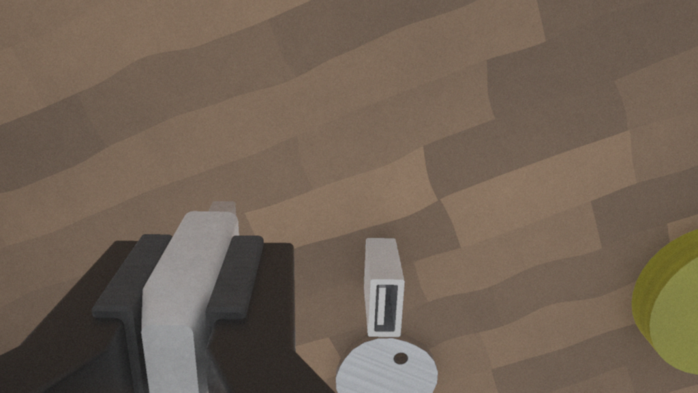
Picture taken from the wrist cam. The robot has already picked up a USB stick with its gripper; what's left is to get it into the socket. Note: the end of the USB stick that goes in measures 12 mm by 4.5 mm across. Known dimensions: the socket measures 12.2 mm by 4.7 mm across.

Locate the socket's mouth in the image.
[385, 308]
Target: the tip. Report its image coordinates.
[225, 228]
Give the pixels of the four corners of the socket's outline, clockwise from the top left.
[376, 284], [398, 284], [395, 331], [373, 331]
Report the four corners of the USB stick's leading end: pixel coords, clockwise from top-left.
[212, 200], [235, 200], [238, 254], [216, 254]
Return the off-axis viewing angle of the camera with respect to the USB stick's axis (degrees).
28°
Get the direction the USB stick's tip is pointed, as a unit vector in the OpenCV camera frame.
[-0.02, -0.39, 0.92]
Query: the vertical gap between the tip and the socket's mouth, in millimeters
1.0 mm
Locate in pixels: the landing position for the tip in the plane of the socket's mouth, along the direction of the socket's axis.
[226, 225]
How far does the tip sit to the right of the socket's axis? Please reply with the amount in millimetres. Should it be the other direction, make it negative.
-34.9
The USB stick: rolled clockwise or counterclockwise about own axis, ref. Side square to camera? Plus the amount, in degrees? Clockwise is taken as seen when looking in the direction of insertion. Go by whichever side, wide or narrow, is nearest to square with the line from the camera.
counterclockwise, 22°
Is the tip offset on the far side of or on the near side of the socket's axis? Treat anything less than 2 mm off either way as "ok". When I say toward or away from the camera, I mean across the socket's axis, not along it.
near side
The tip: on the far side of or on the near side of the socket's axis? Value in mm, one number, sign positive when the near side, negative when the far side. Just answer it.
17.2
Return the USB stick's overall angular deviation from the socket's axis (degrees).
0°
